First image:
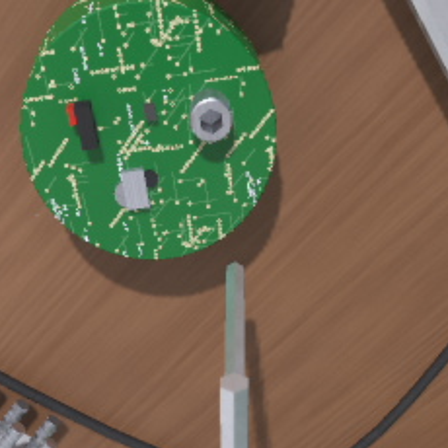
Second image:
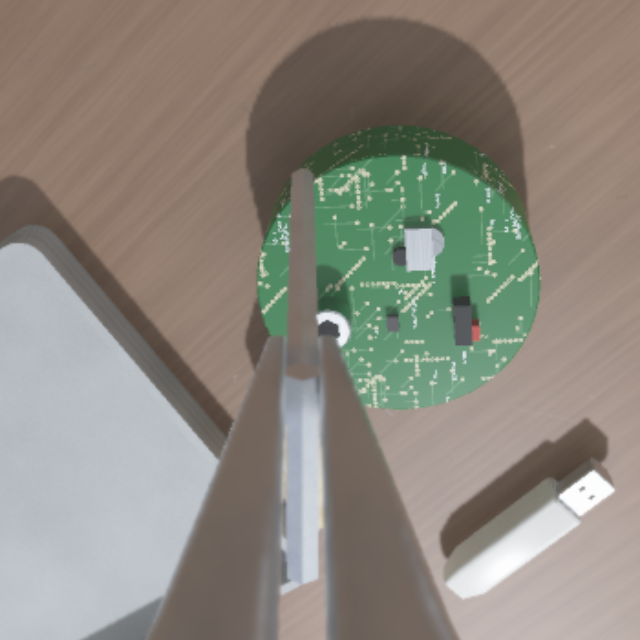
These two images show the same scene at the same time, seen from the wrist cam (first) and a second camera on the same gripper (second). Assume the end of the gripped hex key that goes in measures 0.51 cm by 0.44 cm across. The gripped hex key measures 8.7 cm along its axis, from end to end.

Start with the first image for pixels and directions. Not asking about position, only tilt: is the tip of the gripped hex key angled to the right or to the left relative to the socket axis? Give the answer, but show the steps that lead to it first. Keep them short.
Tip at [235, 270]
50 mm back along its center line: [234, 390]
If it were straight, that would be at [255, 386]
The difference has a component of 21.0 px to the left
At about 4.65 px/mm, that's 21.0 / 4.65 = 4.5 mm
Its tail end leans asin(4.5 / 50) = 5° that way, so its tip points to the right
Answer: Right

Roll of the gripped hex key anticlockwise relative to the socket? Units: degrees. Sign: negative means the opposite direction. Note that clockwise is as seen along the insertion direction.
-6

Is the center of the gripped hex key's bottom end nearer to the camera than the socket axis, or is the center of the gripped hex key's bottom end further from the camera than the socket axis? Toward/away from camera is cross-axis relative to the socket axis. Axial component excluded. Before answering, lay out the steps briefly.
The first image: tip at [235, 270], socket at [211, 121]
The second image: tip at [302, 179], socket at [327, 331]
Let g be the gap along the axis, d the offset away from the first image's camera, and s the offset to the right in the first image
s ≈ -0.5 mm
In the first image it looks 36.1 mm out along the axis: 0.34 g + 0.94 d = 36.1
In the second image it looks -29.8 mm out along the axis: 0.47 g - 0.85 d + 0.24 s = -29.8
Solving: g = 3.8 mm, d = 37.0 mm
Answer: Further
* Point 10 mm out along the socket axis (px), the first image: [214, 137]
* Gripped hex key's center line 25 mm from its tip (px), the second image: [302, 223]
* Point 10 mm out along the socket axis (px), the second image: [324, 353]
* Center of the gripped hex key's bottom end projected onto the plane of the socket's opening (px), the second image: [304, 172]
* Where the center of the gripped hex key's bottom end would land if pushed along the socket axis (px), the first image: [233, 263]

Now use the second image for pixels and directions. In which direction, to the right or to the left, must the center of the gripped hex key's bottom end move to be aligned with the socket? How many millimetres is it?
11.2 mm right

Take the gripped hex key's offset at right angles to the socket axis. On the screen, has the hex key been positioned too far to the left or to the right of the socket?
It has been positioned too far to the left.
